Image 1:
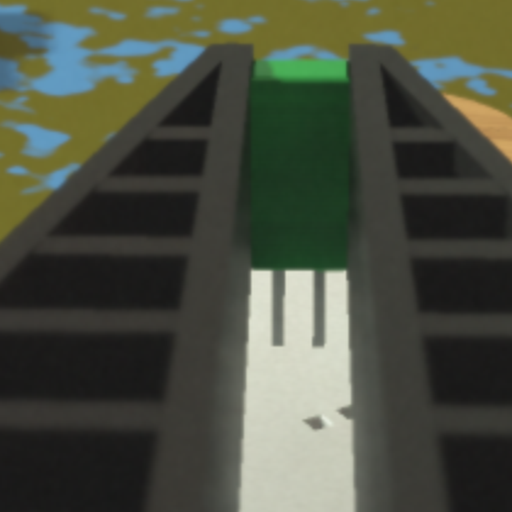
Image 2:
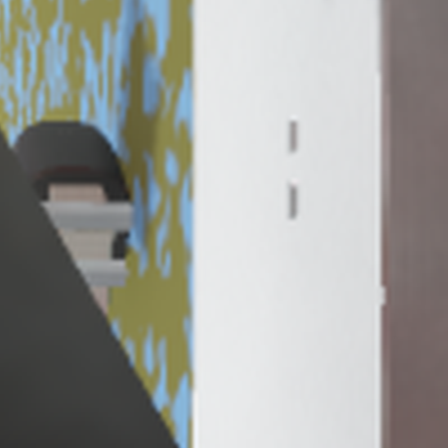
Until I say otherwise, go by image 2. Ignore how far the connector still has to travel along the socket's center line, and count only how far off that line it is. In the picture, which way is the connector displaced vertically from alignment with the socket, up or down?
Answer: Down
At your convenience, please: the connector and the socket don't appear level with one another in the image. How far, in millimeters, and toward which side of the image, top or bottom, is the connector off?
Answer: Toward the bottom, 4.2 mm
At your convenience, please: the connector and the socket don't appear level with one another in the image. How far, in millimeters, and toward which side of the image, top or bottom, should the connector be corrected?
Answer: Toward the top, 4.2 mm
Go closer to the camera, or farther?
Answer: Farther.
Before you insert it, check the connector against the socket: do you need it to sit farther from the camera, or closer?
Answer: Farther
